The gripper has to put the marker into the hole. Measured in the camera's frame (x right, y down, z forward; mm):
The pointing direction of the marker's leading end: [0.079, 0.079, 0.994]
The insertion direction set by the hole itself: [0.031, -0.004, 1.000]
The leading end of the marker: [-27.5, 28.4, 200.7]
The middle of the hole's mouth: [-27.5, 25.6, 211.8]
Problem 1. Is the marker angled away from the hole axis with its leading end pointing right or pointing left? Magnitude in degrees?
right, 3°

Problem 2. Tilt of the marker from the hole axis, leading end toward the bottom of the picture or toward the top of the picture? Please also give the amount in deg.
down, 5°

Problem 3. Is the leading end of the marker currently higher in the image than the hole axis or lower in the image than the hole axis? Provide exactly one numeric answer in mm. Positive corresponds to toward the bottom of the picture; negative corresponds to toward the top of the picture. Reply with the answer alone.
2.8

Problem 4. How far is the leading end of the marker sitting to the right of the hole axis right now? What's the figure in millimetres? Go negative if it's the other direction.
0.4
